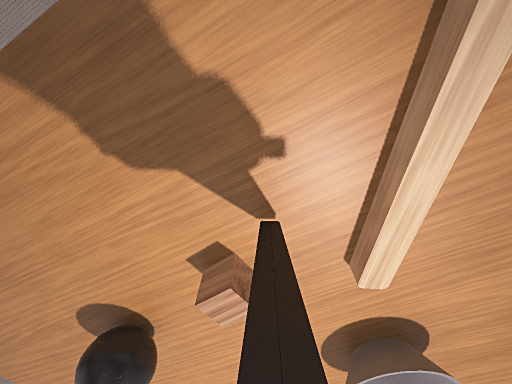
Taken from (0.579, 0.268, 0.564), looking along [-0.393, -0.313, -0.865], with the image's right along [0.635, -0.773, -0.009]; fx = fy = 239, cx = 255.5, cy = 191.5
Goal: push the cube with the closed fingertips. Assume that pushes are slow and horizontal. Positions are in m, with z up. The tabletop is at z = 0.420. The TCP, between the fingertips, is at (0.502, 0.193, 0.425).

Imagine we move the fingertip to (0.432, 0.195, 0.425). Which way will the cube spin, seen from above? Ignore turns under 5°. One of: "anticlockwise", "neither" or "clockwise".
anticlockwise

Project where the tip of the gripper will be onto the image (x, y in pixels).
(213, 272)

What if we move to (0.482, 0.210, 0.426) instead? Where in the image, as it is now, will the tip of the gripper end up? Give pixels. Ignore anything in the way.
(234, 228)
